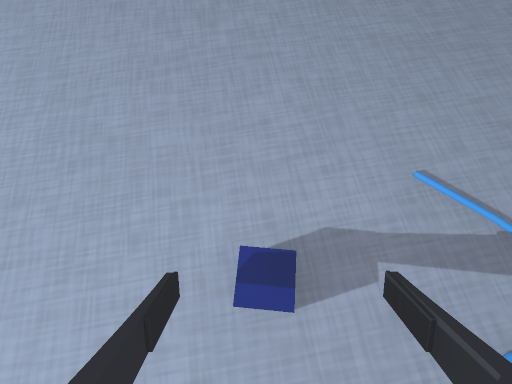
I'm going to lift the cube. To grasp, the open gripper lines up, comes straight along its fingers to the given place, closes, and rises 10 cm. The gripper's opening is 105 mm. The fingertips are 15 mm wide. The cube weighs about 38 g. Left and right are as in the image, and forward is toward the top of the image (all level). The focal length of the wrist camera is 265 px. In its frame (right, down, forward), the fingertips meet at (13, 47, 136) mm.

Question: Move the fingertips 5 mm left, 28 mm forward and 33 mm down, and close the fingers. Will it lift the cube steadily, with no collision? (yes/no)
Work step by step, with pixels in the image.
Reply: Open fingertips: (190, 244) and (347, 243)
Their height above the table: 22 mm
Way in: clear.
The fingers overlap it by 21 mm from their tips.
Width at the pads: 35 mm
Once gripped, the pads press on it head-on.
Weight: about 38 g
Center of mass: (265, 280)
The pads can hold that.
Answer: yes

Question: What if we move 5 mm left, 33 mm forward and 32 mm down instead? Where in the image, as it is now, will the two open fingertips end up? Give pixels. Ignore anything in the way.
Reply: (190, 237) and (346, 235)
